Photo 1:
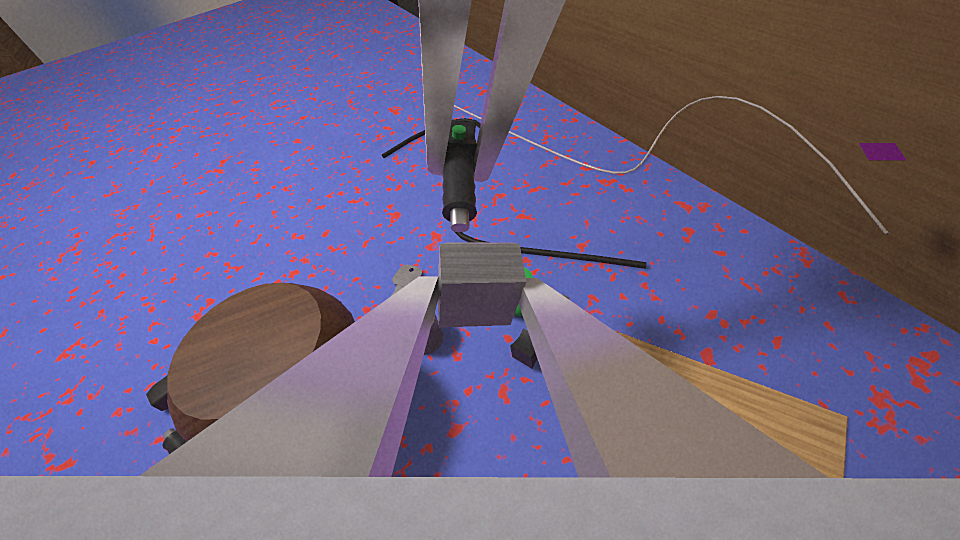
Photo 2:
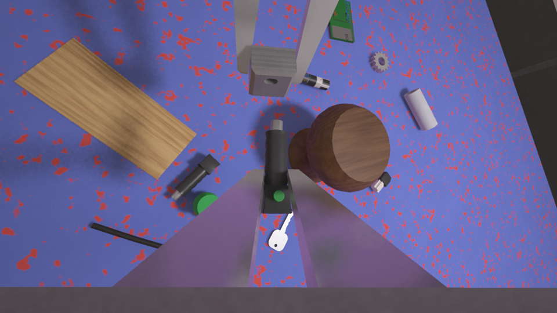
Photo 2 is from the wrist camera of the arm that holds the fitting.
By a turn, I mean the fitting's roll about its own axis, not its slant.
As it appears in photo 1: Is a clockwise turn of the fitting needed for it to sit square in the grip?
yes
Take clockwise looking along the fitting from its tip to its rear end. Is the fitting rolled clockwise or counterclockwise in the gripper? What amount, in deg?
counterclockwise, 8°
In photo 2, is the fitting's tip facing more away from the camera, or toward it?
away
